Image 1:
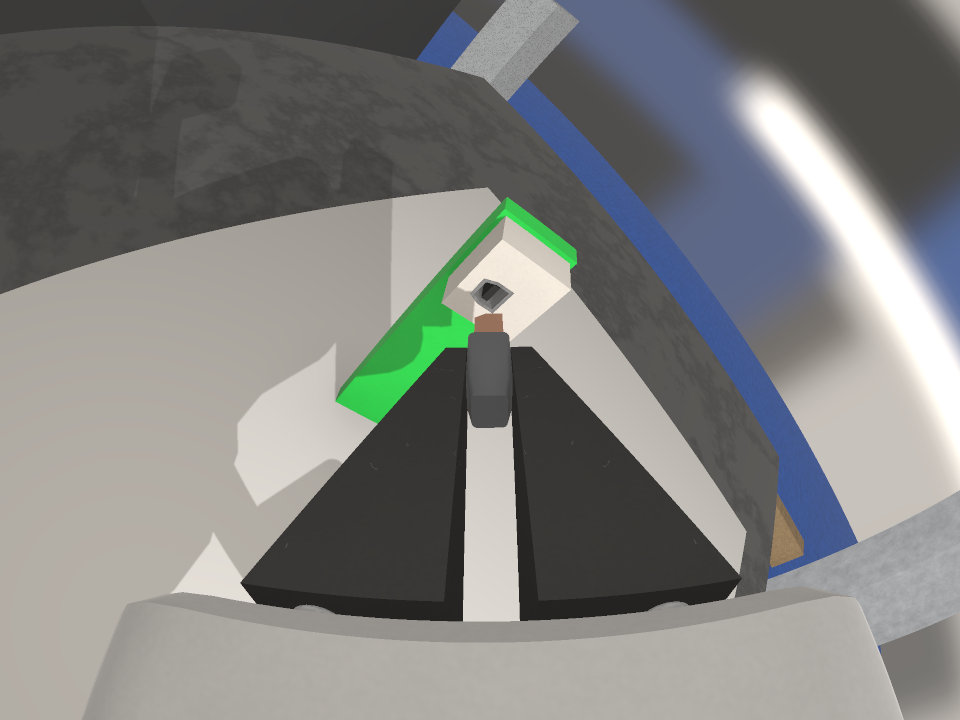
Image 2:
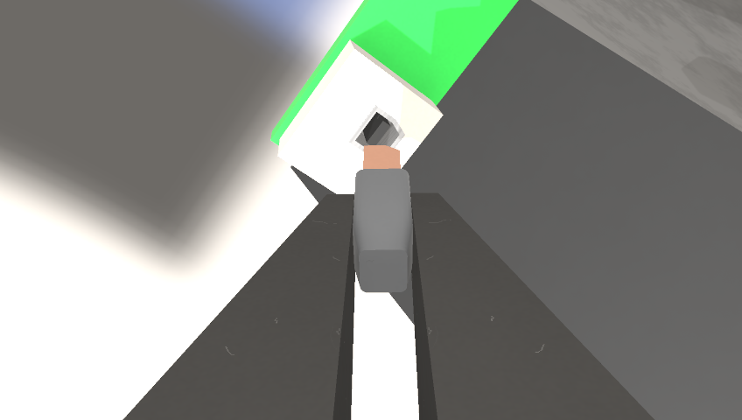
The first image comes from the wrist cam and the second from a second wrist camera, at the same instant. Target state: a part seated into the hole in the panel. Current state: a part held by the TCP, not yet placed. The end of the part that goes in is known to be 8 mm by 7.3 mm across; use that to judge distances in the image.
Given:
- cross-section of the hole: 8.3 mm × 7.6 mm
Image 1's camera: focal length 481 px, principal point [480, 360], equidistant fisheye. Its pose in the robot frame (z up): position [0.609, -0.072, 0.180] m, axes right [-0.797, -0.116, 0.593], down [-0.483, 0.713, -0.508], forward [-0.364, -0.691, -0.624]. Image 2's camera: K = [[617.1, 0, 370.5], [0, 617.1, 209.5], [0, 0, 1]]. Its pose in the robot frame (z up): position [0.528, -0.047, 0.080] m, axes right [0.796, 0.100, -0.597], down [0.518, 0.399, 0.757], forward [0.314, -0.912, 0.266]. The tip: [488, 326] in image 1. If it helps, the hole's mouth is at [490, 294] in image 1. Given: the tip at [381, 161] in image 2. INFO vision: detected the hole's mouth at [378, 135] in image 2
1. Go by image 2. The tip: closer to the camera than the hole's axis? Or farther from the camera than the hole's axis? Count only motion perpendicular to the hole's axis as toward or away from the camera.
Farther
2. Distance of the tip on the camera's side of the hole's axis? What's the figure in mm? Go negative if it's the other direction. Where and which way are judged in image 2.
-1
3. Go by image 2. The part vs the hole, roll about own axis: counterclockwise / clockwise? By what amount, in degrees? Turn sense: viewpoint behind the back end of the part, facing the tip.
Counterclockwise, 39°
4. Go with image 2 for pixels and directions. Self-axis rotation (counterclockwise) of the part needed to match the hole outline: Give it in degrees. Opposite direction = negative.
-39
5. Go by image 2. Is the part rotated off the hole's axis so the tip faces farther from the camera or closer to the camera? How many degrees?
Closer, 8°
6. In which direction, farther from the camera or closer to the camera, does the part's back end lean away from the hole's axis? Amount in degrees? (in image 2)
Farther, 8°
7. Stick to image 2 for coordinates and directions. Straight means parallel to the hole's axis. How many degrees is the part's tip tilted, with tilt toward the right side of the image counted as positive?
10°
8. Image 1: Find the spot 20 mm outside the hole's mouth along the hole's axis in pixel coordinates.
[482, 341]
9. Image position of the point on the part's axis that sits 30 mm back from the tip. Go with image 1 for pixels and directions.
[489, 396]
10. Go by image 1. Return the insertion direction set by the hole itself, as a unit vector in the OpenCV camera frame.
[0.12, -0.71, 0.69]
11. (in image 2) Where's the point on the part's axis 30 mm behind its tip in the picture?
[383, 251]
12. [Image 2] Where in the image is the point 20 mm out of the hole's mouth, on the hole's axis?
[390, 164]
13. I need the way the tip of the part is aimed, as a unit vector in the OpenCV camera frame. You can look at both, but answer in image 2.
[0.01, -0.57, 0.82]
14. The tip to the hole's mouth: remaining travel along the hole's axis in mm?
15 mm
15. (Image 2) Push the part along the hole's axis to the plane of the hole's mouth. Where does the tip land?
[374, 140]
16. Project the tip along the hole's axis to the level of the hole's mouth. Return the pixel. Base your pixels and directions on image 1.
[493, 292]
